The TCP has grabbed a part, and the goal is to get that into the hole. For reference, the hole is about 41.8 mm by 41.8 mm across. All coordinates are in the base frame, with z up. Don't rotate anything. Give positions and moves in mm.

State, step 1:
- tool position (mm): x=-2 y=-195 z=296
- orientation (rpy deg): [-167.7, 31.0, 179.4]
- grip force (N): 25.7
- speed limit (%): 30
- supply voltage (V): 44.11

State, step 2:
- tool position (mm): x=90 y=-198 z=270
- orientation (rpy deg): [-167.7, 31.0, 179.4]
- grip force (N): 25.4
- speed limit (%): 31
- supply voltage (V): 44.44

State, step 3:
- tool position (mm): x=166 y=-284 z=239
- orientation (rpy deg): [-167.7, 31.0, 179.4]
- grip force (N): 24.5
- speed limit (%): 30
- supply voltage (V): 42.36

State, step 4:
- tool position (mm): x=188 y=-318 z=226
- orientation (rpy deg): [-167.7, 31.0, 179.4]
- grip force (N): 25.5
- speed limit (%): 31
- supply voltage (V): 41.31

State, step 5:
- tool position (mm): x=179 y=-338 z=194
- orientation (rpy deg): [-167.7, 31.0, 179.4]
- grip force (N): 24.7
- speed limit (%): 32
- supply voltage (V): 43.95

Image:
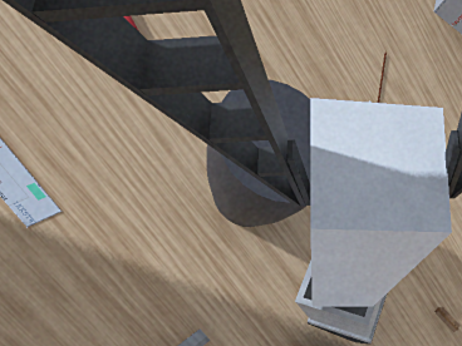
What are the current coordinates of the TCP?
x=179 y=-338 z=194
